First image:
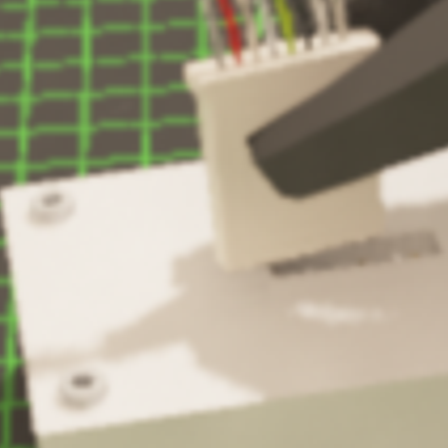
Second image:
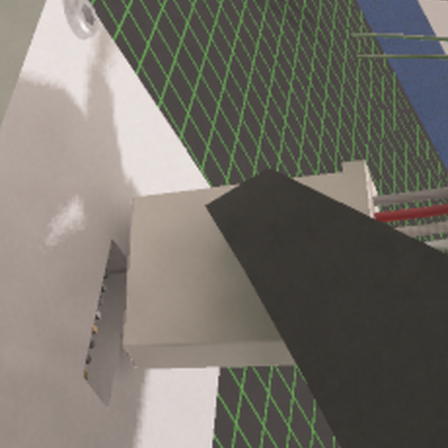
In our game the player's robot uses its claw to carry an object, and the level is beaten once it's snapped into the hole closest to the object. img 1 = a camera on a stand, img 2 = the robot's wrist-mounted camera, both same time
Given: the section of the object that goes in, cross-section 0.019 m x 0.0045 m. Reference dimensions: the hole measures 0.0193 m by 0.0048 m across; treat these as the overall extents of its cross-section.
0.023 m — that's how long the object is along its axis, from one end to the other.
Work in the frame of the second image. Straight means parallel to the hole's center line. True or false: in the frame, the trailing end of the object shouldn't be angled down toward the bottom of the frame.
True
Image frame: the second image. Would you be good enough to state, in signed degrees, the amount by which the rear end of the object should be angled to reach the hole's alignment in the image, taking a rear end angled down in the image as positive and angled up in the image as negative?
-7.2°
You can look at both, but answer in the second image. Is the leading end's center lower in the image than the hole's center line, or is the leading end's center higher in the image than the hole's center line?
Higher
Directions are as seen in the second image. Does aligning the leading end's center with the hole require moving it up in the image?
No
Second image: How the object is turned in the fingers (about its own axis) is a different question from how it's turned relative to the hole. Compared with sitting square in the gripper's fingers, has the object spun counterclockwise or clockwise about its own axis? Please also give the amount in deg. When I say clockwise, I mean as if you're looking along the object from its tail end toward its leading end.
11.4° counterclockwise
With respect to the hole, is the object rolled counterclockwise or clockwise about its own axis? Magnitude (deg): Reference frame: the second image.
11.3° counterclockwise
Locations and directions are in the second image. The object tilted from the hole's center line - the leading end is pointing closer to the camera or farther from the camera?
Closer
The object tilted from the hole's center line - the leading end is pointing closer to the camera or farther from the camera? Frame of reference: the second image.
Closer
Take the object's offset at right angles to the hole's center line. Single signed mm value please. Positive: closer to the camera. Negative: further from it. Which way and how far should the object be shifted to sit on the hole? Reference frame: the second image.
5
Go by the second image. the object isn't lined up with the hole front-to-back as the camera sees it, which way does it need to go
forward, toward the camera
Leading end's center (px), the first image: [301, 246]
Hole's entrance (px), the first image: [353, 253]
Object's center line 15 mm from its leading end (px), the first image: [289, 124]
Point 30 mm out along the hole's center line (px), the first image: [343, 23]
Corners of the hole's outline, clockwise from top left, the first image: [265, 252], [433, 228], [442, 253], [271, 278]
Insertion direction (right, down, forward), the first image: [0.04, 0.76, 0.65]
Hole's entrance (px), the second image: [110, 318]
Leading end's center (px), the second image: [133, 279]
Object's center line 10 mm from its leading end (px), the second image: [232, 271]
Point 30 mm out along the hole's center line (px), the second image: [430, 258]
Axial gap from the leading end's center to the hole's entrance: 2 mm
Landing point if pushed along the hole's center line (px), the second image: [120, 282]
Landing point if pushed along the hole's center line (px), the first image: [301, 257]
